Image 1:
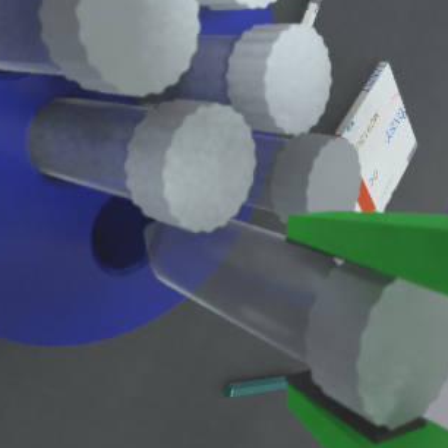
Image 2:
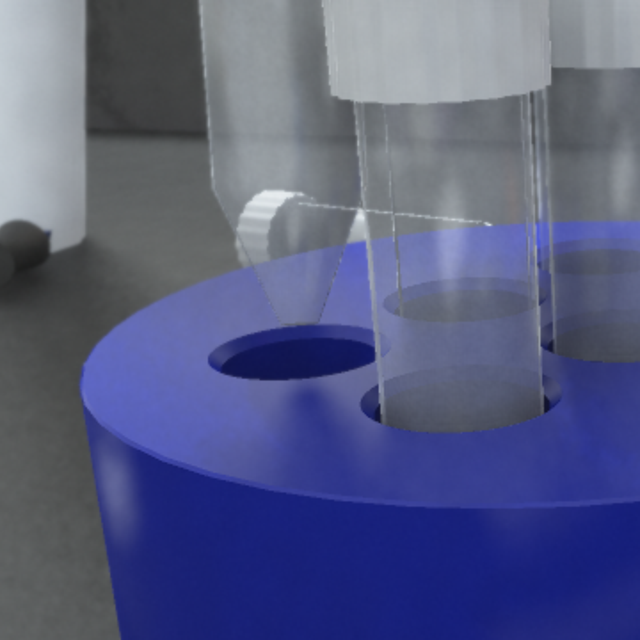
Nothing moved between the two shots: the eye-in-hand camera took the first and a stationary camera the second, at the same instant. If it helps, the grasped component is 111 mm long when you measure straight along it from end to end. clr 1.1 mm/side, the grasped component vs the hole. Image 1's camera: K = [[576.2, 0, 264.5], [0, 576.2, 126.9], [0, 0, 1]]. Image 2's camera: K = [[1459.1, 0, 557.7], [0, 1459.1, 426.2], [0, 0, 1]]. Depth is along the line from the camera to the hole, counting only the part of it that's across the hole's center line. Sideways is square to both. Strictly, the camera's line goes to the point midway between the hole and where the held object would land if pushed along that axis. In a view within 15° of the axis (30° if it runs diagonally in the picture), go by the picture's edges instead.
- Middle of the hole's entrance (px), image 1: [129, 231]
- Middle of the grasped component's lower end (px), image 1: [152, 232]
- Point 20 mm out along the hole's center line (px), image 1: [167, 244]
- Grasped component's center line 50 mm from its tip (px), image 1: [234, 268]
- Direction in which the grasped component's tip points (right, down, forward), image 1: [-0.61, -0.06, 0.79]
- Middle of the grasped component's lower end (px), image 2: [299, 324]
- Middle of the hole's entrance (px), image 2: [300, 350]
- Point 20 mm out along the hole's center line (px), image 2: [288, 238]
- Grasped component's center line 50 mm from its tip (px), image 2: [280, 20]
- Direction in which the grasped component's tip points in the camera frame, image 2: [0.04, 0.99, 0.14]
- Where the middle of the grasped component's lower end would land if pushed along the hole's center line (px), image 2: [303, 358]
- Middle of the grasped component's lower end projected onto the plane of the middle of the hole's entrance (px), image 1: [141, 228]

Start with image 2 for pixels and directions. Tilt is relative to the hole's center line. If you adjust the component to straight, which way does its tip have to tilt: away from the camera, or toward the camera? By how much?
Away from the camera, 12.2 degrees

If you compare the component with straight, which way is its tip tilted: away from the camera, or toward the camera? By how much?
Toward the camera, 12.2 degrees

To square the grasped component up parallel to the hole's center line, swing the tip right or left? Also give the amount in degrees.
Right, 2.3 degrees

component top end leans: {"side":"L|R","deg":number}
{"side":"R","deg":2.3}

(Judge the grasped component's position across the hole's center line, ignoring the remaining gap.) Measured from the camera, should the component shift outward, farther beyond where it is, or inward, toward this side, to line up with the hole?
Outward

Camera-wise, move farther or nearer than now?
Farther
